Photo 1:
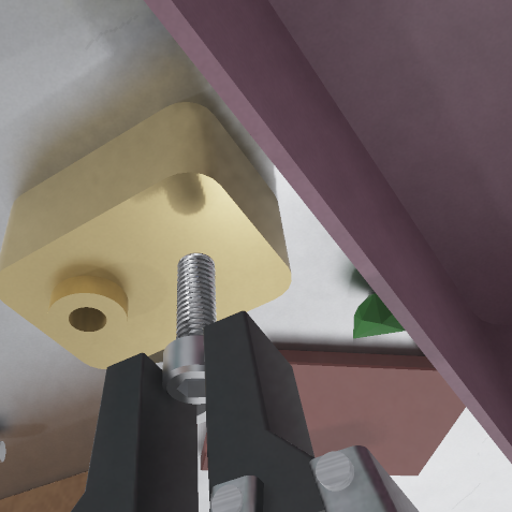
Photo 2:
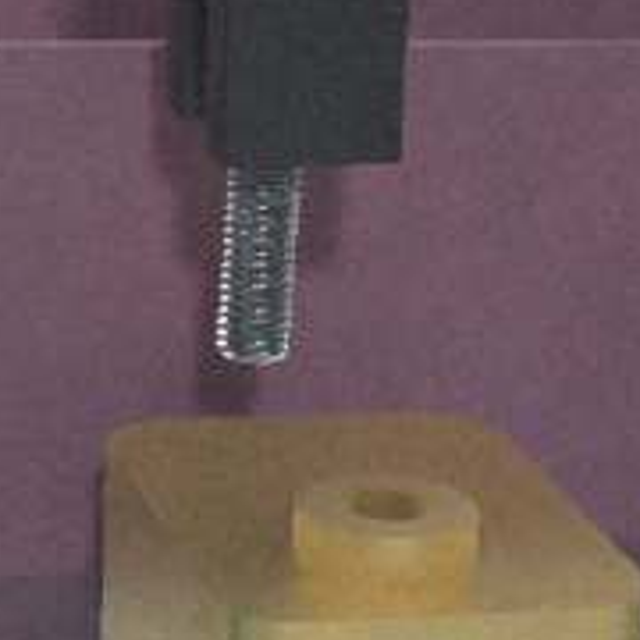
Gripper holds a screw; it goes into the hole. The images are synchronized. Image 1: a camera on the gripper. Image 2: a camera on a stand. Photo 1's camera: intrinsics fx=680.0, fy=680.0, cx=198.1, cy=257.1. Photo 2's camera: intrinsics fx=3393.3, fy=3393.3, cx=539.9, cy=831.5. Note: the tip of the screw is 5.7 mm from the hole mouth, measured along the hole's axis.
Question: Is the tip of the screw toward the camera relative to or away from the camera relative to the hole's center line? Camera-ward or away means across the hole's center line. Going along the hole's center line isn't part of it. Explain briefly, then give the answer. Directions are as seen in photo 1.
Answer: Photo 1: tip at (196, 264), hole at (87, 319)
Photo 2: tip at (251, 352), hole at (386, 505)
Let g be the gap along the axis, d the offset away from photo 1's camera, and s the offset to the right in photo 1
s ≈ 23.6 mm
In photo 1 it looks -13.4 mm out along the axis: 0.77 g + 0.64 d - 0.06 s = -13.4
In photo 2 it looks -15.8 mm across the axis (right is positive): 0.94 d + 0.34 s = -15.8
Solving: g = 5.5 mm, d = -25.3 mm
=> toward
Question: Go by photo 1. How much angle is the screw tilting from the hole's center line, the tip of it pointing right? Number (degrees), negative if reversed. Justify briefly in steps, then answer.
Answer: Tip at (196, 264)
20 mm back along its center line: (196, 342)
If it were straight, that would be at (199, 340)
The difference has a component of 2.9 px left
At about 5.3 px/mm, that's 2.9 / 5.3 = 0.5 mm
Its back end leans asin(0.5 / 20) = 1° that way, so its tip points right
=> +1
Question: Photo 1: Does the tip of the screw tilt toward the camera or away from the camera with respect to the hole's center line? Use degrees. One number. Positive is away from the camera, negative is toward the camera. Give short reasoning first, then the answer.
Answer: If it were straight, the screw would be seen about 45° from end-on
It's seen about 47° from end-on
Its back end leans 47 - 45 = 2° away from the camera, so its tip points toward the camera
=> -2
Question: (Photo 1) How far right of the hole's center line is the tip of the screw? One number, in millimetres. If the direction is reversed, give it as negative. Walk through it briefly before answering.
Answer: Tip at (196, 264), hole at (87, 319)
Gap along the axis ≈ 5.7 mm
Pushed straight in, it lands at (195, 245)
Its miss has a component of 104.7 px right
Scale that way ≈ 4.44 px/mm
Offset = 104.7 / 4.44 = 23.6 mm
=> +23.6
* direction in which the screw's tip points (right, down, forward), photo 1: [0.00, -0.73, 0.68]
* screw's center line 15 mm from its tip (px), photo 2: (261, 220)
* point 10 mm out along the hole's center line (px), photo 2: (392, 412)
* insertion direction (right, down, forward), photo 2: [-0.08, 0.90, 0.42]
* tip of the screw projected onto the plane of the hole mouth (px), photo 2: (249, 401)
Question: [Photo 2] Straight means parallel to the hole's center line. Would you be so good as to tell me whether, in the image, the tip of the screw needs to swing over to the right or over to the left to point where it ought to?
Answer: It needs to swing 2° over to the right.
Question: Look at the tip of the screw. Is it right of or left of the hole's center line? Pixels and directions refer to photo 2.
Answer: left
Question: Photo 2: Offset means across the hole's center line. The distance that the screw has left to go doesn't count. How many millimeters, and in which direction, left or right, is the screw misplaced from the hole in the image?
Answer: 15.1 mm, left
